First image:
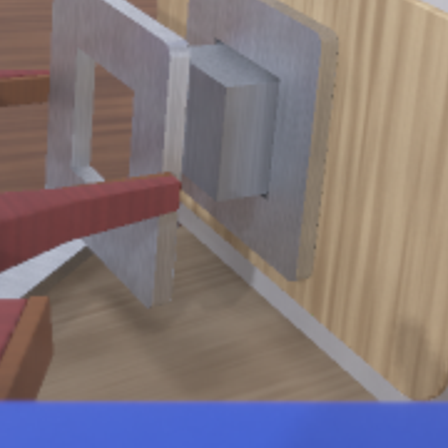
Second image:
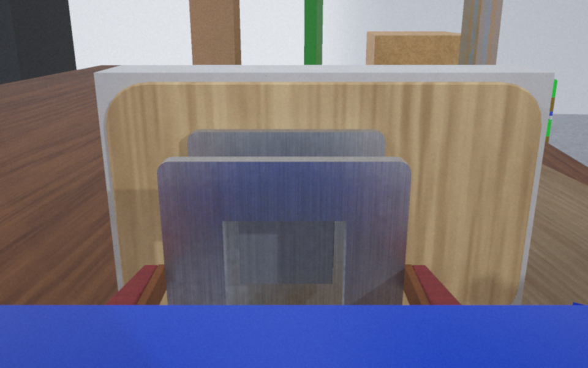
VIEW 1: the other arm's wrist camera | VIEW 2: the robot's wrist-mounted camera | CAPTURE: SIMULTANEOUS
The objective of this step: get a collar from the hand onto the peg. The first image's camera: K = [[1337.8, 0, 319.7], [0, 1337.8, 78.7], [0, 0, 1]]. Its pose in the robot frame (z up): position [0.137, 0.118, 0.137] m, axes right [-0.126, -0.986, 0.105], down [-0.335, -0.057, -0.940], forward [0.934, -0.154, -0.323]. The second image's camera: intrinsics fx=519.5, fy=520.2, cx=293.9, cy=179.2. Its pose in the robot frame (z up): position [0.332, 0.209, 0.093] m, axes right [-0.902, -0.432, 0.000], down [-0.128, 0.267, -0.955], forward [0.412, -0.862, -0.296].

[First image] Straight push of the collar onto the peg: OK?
Yes. It's lined up and straight, so guide it straight on.
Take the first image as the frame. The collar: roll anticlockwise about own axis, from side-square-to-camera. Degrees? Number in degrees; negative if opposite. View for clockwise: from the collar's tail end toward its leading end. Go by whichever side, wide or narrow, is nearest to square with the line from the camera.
-24
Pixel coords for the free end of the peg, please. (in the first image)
(192, 123)
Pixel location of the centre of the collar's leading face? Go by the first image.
(120, 129)
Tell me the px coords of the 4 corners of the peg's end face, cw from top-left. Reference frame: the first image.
(169, 48), (226, 87), (216, 201), (161, 156)
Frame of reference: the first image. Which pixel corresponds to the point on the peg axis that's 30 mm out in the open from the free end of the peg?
(50, 141)
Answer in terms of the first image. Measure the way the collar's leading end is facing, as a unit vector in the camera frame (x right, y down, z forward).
[0.84, -0.09, 0.54]
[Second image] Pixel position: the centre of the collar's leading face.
(285, 268)
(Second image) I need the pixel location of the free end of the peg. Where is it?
(286, 241)
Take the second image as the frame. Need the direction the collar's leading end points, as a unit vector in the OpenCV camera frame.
[0.00, -0.30, 0.95]
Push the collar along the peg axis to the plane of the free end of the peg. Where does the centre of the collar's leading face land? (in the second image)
(286, 239)
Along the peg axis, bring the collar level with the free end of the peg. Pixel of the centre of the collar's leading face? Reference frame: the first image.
(192, 120)
